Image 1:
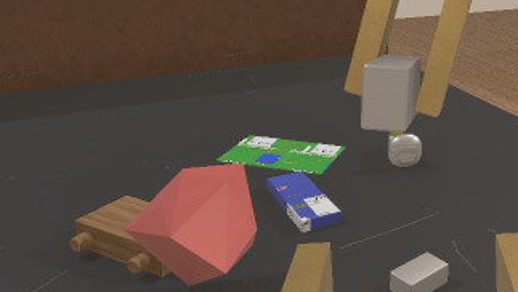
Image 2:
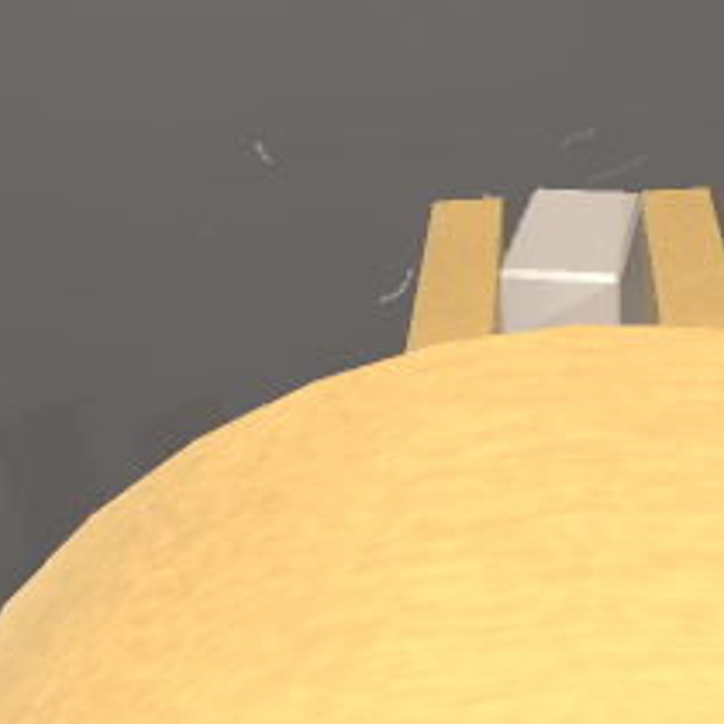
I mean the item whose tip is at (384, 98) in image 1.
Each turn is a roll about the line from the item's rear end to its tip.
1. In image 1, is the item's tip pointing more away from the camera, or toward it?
Toward

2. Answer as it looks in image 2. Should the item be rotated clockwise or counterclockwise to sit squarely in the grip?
Counterclockwise
